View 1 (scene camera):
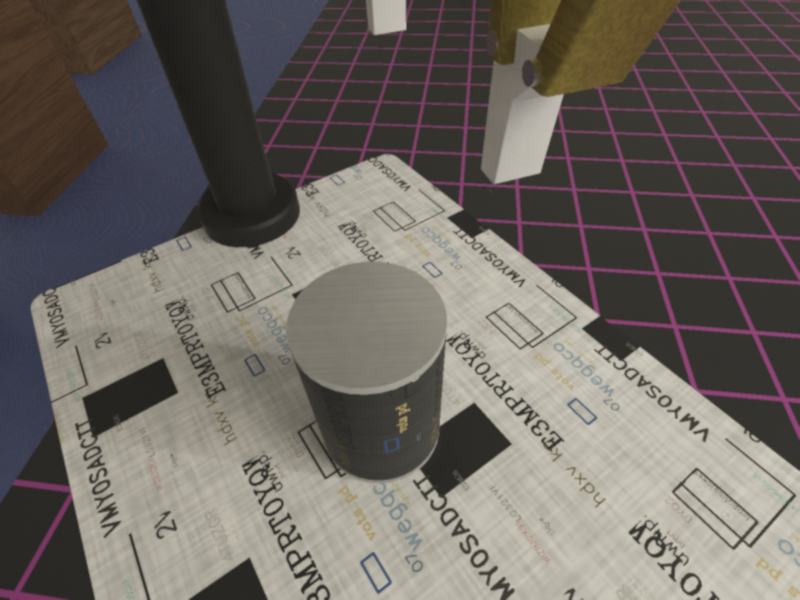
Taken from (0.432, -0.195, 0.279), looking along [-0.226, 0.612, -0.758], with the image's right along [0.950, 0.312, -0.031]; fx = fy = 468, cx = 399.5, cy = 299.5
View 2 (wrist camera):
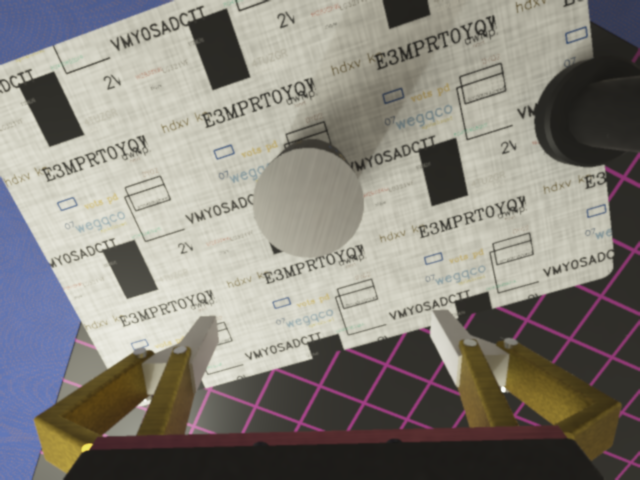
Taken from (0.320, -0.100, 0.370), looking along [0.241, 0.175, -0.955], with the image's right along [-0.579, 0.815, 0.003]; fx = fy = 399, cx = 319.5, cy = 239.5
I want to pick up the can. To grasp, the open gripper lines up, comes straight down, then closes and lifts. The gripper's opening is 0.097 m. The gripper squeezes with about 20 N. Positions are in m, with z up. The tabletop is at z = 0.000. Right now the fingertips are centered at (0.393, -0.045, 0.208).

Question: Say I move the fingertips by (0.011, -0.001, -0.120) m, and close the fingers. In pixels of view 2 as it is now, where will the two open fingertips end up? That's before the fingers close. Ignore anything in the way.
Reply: (247, 256) and (376, 253)

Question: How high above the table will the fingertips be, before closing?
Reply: 0.088 m

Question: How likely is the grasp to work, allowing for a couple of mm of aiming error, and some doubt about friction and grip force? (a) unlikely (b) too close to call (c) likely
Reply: a
